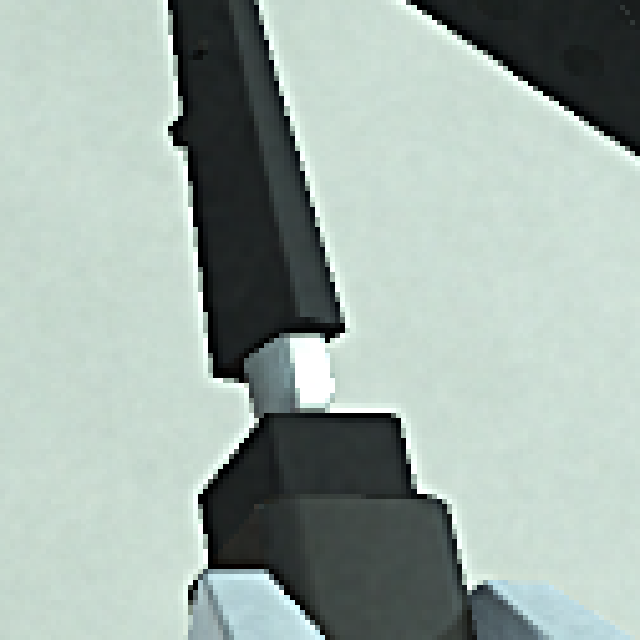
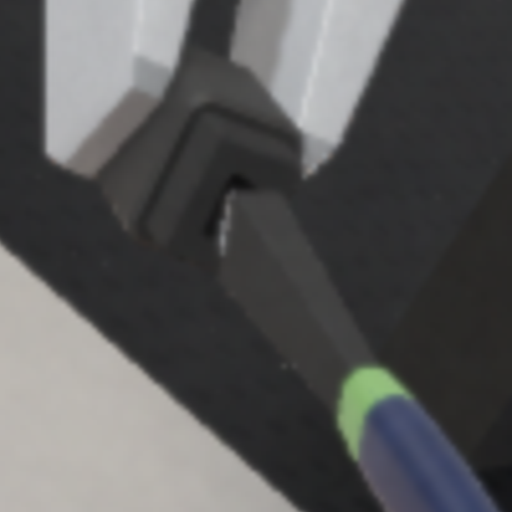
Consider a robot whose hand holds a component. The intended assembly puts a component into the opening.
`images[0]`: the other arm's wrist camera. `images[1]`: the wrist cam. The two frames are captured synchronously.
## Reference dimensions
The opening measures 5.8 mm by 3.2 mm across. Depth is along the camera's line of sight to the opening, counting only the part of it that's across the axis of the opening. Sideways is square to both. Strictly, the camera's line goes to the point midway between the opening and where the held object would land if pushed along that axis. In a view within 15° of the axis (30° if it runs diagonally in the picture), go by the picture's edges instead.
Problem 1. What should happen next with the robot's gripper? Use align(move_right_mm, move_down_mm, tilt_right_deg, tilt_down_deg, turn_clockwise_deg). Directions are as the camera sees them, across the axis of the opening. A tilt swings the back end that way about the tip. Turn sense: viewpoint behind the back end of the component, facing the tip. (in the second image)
align(0.2, -0.1, 0, 0, 19)
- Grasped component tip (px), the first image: [292, 422]
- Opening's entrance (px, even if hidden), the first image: [295, 453]
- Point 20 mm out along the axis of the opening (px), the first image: [239, 164]
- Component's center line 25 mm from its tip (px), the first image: [223, 70]
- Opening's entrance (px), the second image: [233, 210]
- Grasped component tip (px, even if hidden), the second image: [236, 219]
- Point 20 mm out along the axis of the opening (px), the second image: [294, 296]
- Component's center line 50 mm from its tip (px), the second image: [410, 466]
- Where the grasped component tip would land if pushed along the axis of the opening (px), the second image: [230, 210]
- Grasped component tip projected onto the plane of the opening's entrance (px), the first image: [298, 454]

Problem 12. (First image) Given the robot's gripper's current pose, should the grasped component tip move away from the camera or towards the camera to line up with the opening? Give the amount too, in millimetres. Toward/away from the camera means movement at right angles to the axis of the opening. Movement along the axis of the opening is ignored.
Towards, 0.2 mm
